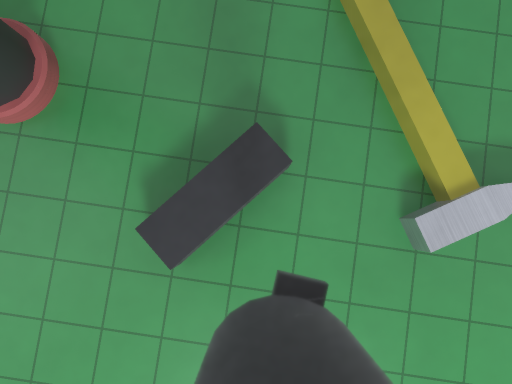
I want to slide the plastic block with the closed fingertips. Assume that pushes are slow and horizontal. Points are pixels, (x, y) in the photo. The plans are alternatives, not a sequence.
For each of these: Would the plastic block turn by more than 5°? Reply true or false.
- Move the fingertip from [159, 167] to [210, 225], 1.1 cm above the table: true
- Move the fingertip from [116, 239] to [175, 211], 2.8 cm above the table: false
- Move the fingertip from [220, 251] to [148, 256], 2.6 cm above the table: true
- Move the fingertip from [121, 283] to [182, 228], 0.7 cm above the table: false
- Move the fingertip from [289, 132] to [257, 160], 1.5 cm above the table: false
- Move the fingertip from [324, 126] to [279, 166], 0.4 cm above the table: false
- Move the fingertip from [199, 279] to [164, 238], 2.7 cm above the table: true
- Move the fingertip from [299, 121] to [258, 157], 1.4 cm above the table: false
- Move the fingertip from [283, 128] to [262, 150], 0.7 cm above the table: false
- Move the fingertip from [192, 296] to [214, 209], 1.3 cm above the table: true
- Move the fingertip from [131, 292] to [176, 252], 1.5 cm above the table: false
